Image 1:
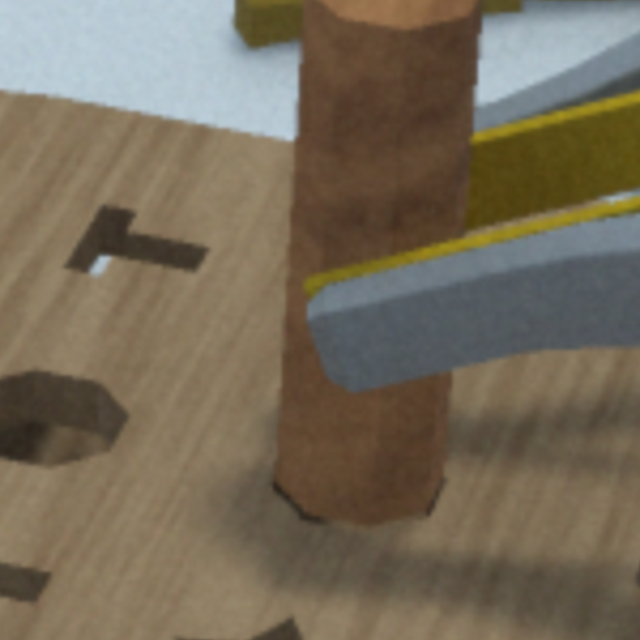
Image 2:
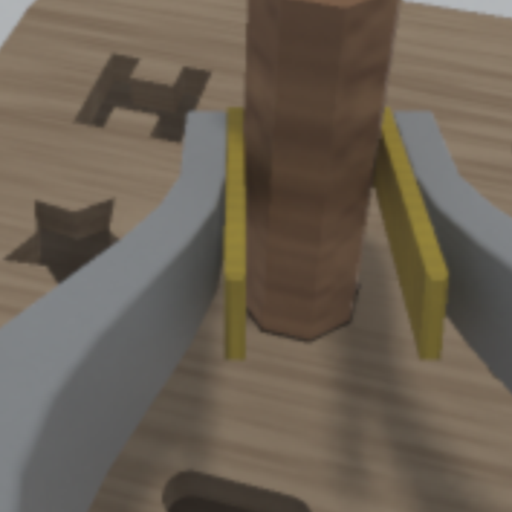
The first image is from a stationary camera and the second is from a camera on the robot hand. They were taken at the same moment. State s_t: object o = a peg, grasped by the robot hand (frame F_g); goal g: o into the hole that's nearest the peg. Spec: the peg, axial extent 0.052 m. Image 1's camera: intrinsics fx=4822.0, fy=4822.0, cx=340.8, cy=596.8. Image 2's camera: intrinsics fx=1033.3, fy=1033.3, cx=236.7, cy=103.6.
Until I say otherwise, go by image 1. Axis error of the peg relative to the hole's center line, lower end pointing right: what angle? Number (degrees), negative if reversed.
0
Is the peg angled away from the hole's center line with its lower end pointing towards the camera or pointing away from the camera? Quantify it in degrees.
Towards, 1 degree
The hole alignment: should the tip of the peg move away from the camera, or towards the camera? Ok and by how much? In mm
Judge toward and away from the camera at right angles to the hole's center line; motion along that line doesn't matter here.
0 mm
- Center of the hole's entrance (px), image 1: [358, 482]
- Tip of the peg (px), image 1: [359, 478]
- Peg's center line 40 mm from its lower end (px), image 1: [386, 102]
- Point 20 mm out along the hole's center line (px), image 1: [370, 300]
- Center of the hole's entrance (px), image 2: [298, 290]
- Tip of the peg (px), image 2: [298, 288]
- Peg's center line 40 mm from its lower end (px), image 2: [320, 52]
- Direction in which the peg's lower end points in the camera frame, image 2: [-0.02, 0.74, 0.67]
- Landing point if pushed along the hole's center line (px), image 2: [298, 291]
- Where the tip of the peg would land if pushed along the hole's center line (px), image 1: [359, 482]
